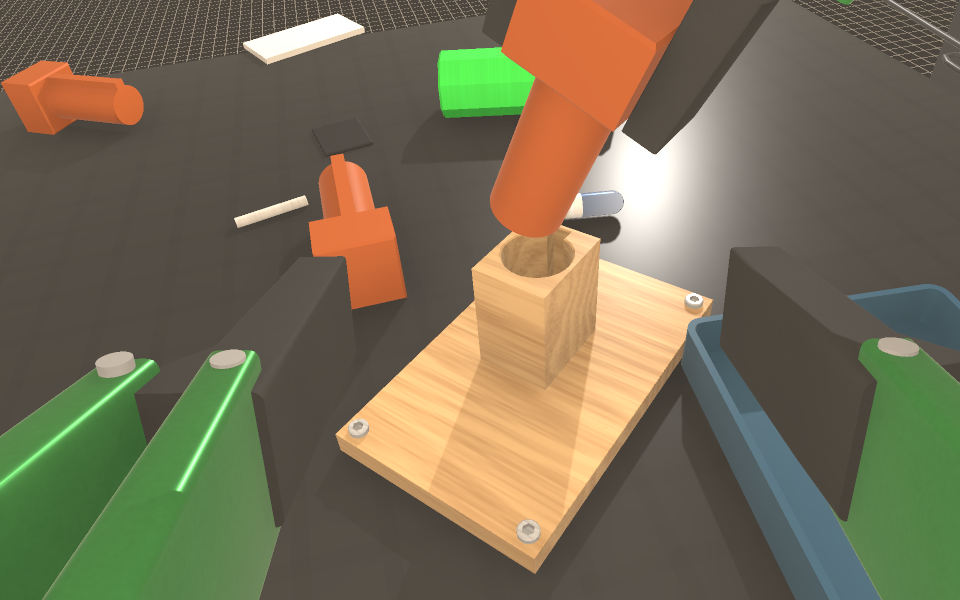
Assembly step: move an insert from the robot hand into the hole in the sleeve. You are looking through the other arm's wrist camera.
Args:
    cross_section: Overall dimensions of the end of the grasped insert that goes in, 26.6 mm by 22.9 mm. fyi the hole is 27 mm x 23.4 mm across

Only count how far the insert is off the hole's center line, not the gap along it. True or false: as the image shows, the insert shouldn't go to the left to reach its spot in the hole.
True
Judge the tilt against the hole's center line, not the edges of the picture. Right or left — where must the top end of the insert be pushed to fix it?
It must be pushed to the left.
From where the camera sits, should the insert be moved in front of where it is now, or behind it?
behind
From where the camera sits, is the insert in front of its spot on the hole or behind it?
in front
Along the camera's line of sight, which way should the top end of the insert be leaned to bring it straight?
Away from the camera
